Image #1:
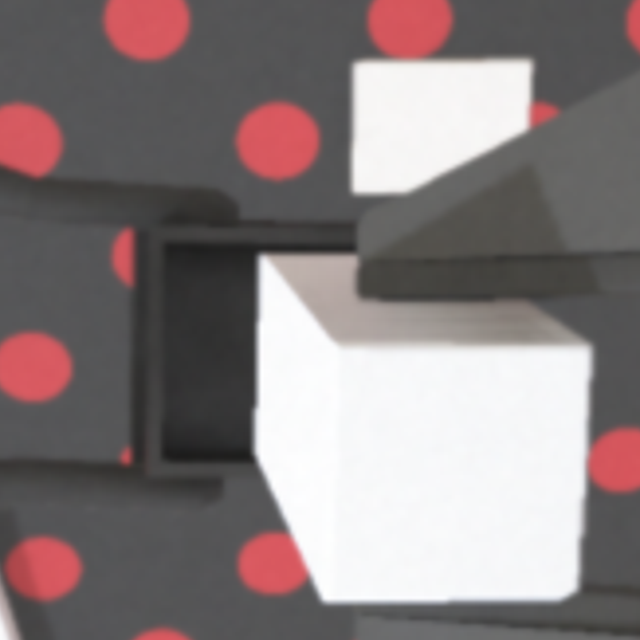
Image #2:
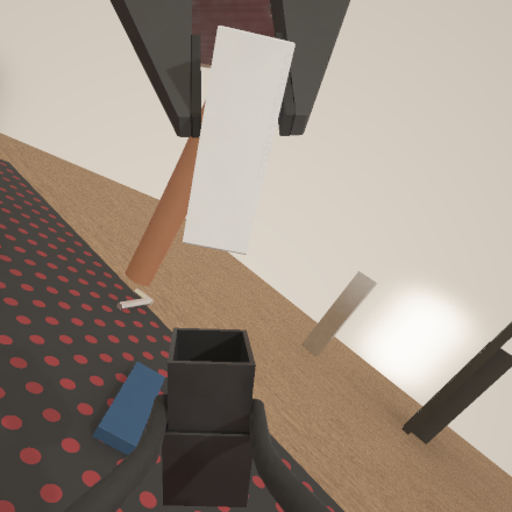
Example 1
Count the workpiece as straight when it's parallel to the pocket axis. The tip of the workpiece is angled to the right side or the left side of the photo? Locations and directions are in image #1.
It is angled to the left side.
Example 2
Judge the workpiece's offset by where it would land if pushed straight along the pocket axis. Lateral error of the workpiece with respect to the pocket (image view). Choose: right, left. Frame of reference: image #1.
Right
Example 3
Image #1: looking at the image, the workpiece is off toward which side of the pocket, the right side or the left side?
the right side
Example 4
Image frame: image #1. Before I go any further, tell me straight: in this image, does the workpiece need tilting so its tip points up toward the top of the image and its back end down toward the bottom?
No
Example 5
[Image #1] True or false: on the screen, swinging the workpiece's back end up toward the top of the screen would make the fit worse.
False
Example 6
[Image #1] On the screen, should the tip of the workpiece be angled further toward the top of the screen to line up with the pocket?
No
